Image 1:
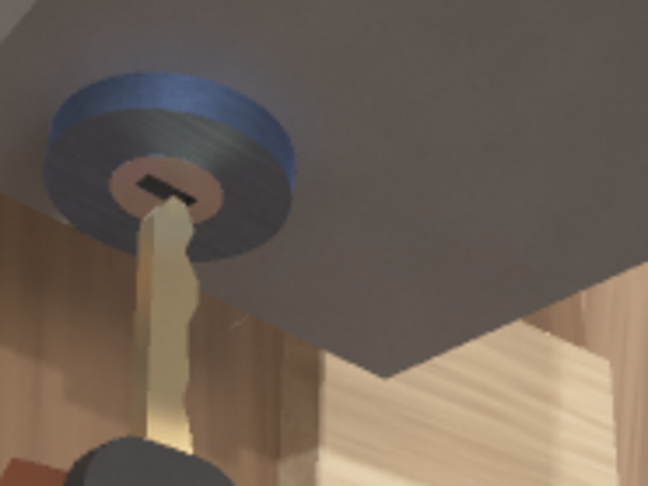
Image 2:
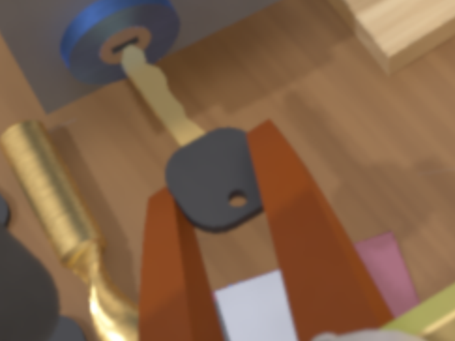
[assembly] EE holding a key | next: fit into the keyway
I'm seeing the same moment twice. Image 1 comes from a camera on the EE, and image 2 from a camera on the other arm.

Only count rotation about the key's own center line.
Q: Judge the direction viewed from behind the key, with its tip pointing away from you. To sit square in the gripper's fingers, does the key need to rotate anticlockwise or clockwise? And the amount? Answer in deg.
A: anticlockwise, 24.2 deg
